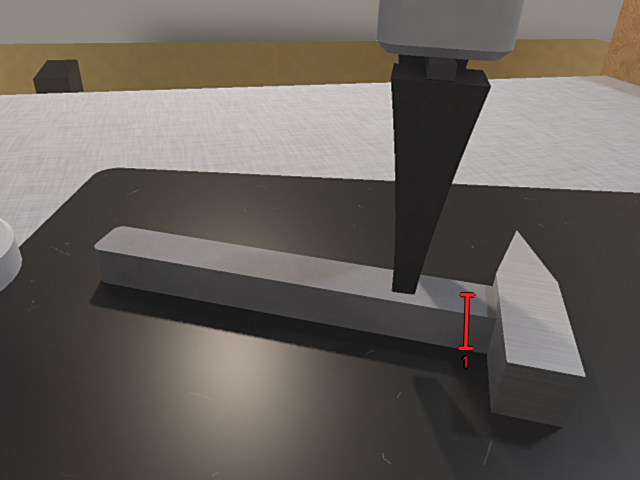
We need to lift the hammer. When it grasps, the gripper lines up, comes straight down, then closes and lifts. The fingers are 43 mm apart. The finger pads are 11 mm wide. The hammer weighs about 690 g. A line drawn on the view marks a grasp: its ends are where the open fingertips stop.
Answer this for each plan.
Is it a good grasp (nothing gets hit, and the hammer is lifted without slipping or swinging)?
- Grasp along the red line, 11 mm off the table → Yes.
